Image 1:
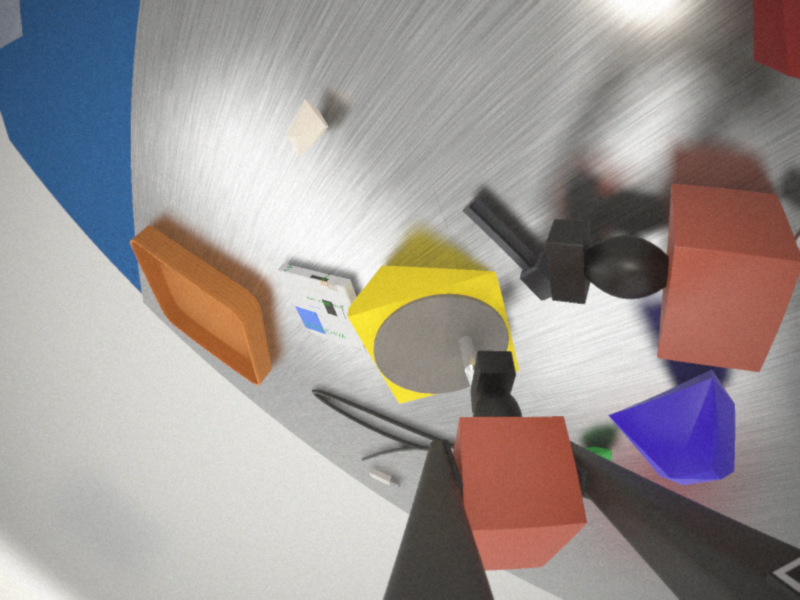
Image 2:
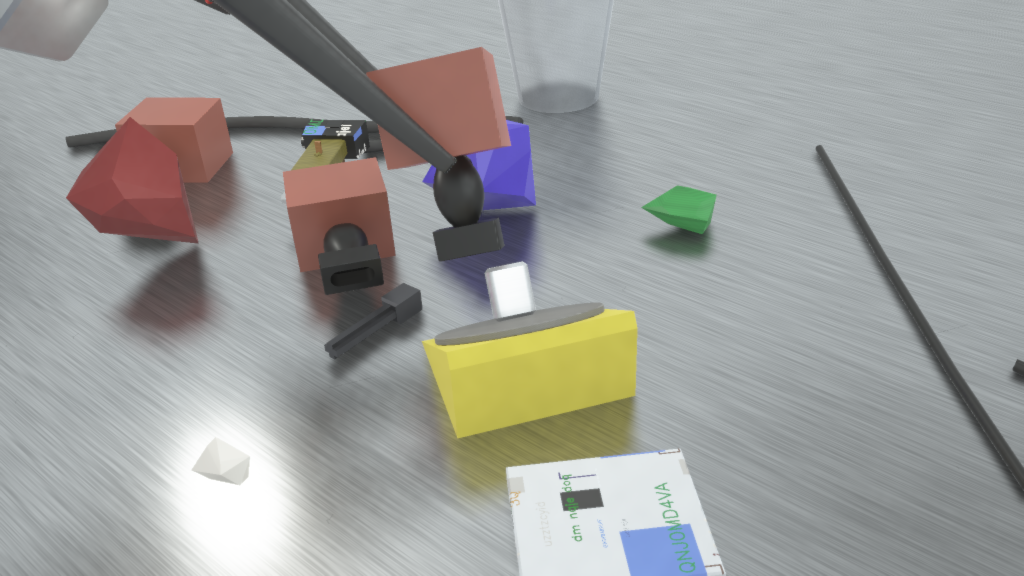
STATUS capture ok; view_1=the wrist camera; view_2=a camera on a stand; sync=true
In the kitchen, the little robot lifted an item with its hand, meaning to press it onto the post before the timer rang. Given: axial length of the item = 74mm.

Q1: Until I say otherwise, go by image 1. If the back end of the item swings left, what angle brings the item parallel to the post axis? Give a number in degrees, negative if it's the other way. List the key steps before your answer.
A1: Leading end at (490,371)
50 mm back along its center line: (503,483)
If it were straight, that would be at (516,482)
The difference has a component of 13.0 px left
At about 3.04 px/mm, that's 13.0 / 3.04 = 4.3 mm
Its back end leans asin(4.3 / 50) = 5° that way, so its leading end points right
Answer: -5
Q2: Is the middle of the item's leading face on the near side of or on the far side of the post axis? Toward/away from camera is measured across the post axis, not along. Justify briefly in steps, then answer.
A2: Image 1: leading end at (490,371), post at (475,379)
Image 2: leading end at (472,253), post at (505,265)
Let g be the gap along the axis, d the offset away from image 1's camera, and s the offset to the right in image 1
s ≈ 7.0 mm
In image 1 it looks -1.8 mm out along the axis: 0.77 g + 0.63 d - 0.02 s = -1.8
In image 2 it looks -11.8 mm across the axis (right is positive): 0.99 d - 0.15 s = -11.8
Solving: g = 6.7 mm, d = -10.9 mm
Answer: near side
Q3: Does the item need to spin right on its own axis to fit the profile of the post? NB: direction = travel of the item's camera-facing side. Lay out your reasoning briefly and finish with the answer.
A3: Across its leading end, its midline runs from (473,371) to (506,371)
Matched to the post, that would run from (473,375) to (506,368)
So it's rolled about 20° right
Answer: no
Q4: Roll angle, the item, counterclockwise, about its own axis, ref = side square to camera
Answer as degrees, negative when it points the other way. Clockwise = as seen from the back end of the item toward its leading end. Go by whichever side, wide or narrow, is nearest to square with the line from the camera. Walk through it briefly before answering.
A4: Across its leading end, its midline runs from (473,371) to (506,371)
Square to the camera, that would run from (473,374) to (506,369)
So it's rolled about 14° clockwise
Answer: -14
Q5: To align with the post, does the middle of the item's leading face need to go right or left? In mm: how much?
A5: 7.0 mm left
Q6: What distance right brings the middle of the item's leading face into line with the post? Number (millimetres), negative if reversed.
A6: -7.0
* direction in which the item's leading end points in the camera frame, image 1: [0.05, -0.62, 0.78]
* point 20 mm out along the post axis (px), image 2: (495,214)
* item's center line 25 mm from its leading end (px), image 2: (458,190)
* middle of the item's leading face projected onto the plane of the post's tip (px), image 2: (475,270)
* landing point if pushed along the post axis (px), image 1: (487,359)
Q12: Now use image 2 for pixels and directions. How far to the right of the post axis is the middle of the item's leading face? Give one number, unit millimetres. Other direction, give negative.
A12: -11.8
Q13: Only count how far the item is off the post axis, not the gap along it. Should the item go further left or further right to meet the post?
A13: right
